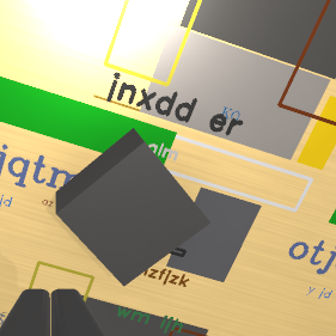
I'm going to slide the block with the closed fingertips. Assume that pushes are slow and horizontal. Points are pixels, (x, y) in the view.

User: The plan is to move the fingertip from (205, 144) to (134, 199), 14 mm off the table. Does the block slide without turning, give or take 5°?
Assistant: Yes
